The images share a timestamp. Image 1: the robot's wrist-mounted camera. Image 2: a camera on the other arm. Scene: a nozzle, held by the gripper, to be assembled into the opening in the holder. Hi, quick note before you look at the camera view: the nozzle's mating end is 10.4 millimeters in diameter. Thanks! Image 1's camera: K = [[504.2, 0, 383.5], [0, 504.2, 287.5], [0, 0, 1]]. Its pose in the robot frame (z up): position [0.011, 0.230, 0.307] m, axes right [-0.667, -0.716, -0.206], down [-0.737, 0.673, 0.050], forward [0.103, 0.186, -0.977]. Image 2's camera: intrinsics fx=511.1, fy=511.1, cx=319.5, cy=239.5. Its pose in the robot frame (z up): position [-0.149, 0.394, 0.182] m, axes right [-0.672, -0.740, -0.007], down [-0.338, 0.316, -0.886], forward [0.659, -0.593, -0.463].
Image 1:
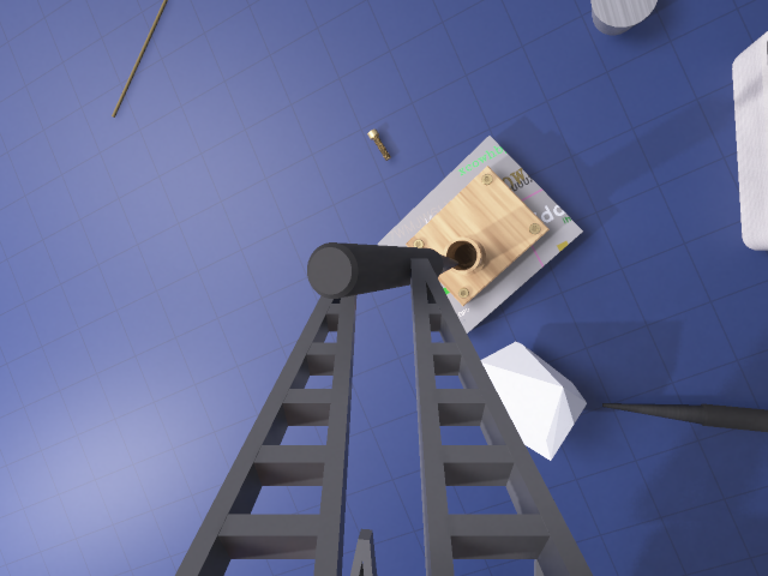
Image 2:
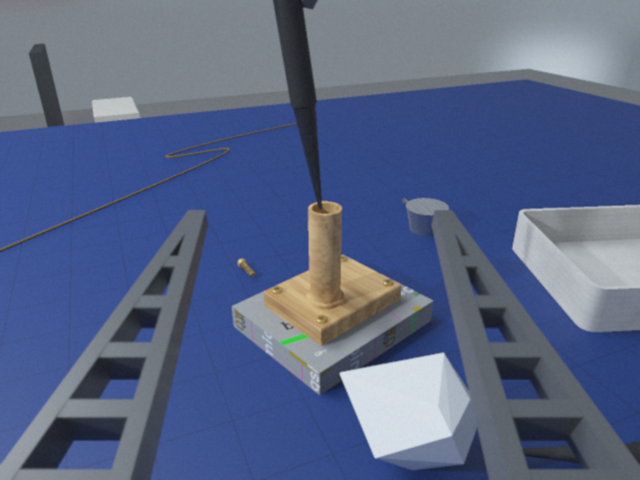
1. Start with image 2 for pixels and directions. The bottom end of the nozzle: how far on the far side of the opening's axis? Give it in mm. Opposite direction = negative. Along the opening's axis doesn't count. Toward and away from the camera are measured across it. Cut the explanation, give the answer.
-3
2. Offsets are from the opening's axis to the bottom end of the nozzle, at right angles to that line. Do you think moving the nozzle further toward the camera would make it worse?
Yes
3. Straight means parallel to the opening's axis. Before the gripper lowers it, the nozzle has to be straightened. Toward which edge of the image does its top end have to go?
Right
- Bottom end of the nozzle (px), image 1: (456, 263)
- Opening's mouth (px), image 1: (461, 255)
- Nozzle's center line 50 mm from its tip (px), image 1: (427, 264)
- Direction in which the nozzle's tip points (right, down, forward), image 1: [0.34, -0.06, 0.94]
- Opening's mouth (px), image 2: (325, 208)
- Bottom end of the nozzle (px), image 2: (320, 208)
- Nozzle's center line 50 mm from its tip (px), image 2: (304, 107)
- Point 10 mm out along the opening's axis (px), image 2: (325, 189)
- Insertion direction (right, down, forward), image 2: [0.01, 0.89, 0.46]
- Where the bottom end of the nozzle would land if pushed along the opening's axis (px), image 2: (320, 211)
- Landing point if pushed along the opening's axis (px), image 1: (456, 263)
